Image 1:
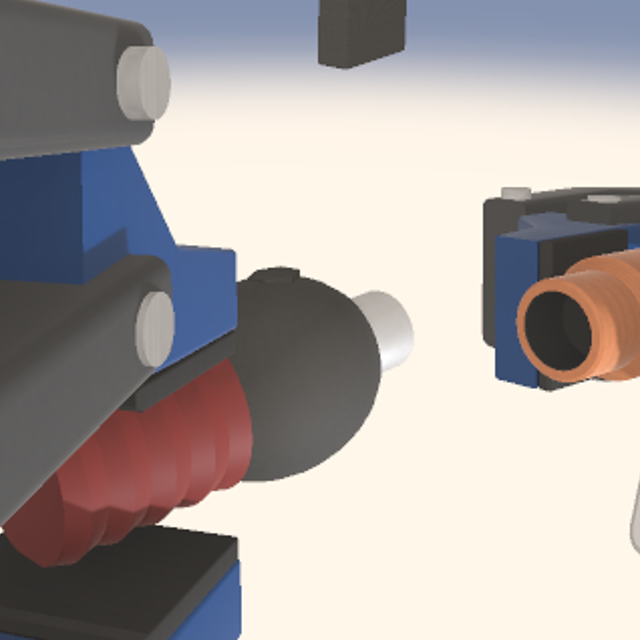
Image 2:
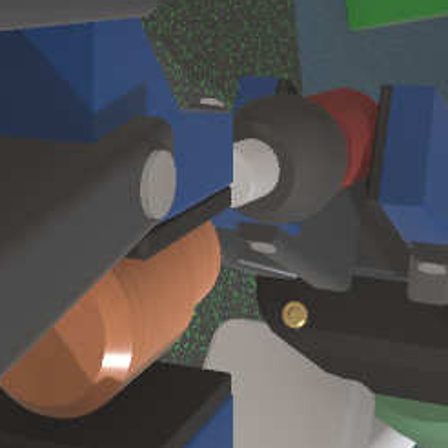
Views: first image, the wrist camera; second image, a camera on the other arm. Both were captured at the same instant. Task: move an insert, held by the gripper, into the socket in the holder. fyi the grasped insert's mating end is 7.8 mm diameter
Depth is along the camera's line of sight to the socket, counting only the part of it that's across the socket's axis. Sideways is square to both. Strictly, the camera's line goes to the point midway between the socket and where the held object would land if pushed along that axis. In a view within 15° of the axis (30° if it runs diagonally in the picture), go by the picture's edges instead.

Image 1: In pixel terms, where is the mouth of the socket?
x=557, y=330

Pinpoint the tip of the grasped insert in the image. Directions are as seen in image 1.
x=385, y=327

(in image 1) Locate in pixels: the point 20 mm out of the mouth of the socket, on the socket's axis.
x=440, y=359

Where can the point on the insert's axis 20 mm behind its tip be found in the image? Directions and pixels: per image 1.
x=233, y=389

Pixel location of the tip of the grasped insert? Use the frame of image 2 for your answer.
x=226, y=177

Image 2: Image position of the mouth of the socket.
x=168, y=249

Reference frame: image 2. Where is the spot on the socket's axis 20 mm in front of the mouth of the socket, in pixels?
x=238, y=204

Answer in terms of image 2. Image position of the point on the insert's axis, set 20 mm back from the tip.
x=293, y=153

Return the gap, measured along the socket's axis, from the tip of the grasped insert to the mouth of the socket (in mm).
26

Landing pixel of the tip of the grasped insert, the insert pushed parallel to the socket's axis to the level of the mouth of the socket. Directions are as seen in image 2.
x=132, y=230

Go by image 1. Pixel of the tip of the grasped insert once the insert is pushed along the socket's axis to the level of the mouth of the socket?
x=545, y=293

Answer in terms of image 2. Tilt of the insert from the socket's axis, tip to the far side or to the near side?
Far side

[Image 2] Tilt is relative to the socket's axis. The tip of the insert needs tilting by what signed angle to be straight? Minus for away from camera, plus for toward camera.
+6°

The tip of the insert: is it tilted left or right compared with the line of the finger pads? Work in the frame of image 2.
Left

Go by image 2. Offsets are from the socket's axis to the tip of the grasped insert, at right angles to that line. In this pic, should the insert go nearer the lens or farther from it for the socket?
Nearer

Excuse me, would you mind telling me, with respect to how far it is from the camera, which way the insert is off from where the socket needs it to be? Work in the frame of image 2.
Too far from the camera

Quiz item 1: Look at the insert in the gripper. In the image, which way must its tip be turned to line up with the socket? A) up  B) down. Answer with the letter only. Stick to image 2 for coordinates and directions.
B

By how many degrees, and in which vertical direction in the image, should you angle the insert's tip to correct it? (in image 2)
5° down

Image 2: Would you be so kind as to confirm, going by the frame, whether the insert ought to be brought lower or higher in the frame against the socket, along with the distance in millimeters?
Lower, 3 mm

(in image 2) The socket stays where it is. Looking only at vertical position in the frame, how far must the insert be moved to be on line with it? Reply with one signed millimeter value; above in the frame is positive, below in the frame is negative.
-3 mm
